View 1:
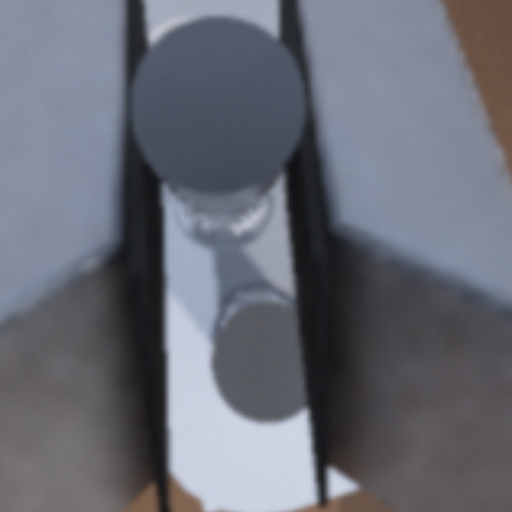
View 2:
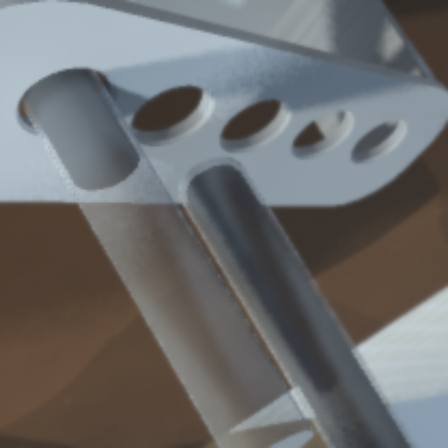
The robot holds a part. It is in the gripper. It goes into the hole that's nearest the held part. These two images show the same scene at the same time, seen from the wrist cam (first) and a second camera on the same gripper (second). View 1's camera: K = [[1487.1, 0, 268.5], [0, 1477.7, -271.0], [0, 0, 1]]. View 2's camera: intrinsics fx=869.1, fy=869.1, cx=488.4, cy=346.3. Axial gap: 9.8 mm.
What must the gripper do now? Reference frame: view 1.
It's lined up and straight, so slide it straight in.
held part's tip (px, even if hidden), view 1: (223,192)
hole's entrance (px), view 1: (222,197)
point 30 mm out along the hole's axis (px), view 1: (219,182)
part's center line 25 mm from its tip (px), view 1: (223,177)
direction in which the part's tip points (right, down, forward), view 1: [-0.02, 0.35, 0.94]
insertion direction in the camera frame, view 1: [-0.02, 0.34, 0.94]
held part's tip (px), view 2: (208,177)
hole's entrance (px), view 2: (173,116)
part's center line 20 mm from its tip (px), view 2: (286,305)
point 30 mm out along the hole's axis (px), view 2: (289,305)
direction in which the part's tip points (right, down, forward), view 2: [-0.54, -0.83, 0.17]
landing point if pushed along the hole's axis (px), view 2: (172,118)
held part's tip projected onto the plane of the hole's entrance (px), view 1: (224,196)
